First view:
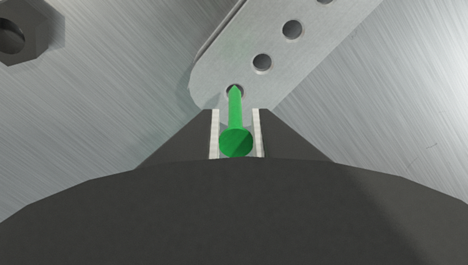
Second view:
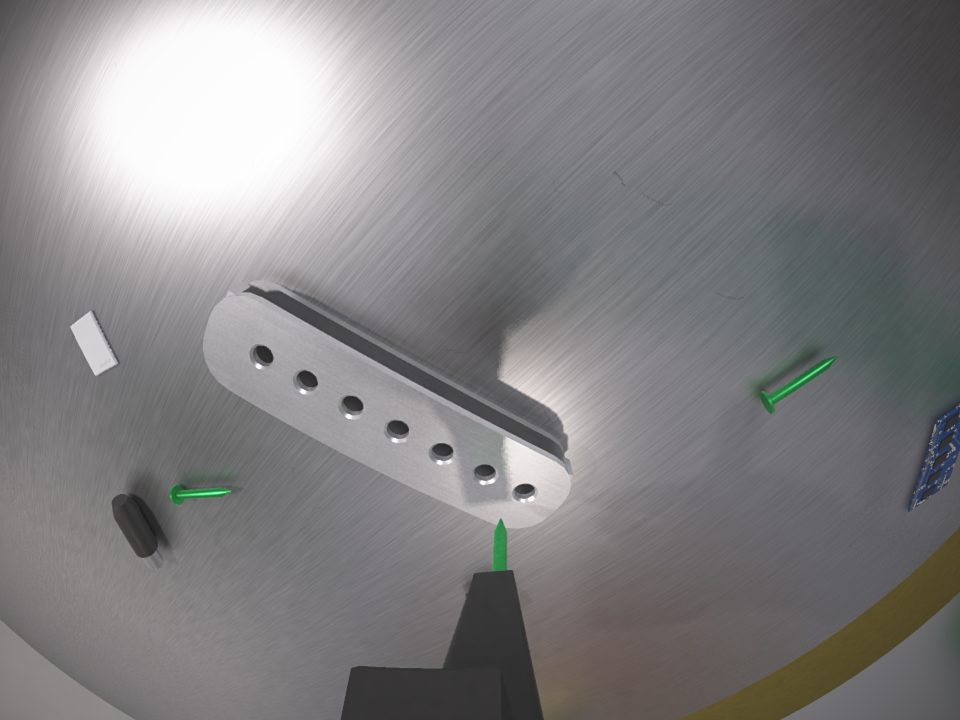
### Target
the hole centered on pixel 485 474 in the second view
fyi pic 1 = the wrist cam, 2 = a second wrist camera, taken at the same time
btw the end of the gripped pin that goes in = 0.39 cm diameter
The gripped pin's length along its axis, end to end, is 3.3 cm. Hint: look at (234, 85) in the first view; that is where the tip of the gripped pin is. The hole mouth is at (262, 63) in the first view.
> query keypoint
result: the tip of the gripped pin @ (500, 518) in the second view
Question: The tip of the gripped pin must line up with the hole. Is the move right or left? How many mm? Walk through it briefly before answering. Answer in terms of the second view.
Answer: Leading end at (500, 518), hole at (485, 474)
Gap along the axis ≈ 9.7 mm
Pushed straight in, it lands at (500, 496)
Its miss has a component of 14.5 px right
Scale that way ≈ 3.33 px/mm
Offset = 14.5 / 3.33 = 4.4 mm
Answer: Left, 4.4 mm
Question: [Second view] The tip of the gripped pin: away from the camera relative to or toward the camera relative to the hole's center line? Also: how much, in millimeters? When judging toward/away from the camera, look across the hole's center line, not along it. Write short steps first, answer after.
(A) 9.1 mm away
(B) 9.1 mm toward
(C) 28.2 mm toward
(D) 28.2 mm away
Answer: The second view: leading end at (500, 518), hole at (485, 474)
The first view: leading end at (234, 85), hole at (262, 63)
Let g be the gap along the axis, d the offset away from the second view's camera, and s the offset to the right in the second view
s ≈ 4.4 mm
In the second view it looks 13.1 mm out along the axis: 0.65 g + 0.76 d - 0.02 s = 13.1
In the first view it looks -10.0 mm across the axis (right is positive): -0.95 d - 0.31 s = -10.0
Solving: g = 9.7 mm, d = 9.1 mm
Answer: A
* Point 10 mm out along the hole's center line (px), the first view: (264, 76)
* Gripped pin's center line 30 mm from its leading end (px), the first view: (235, 136)
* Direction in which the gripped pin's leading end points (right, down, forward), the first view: [-0.01, -0.52, 0.85]
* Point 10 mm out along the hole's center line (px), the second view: (485, 497)
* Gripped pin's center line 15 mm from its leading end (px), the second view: (500, 558)
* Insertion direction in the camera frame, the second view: [0.01, -0.44, 0.90]
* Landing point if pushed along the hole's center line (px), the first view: (234, 73)
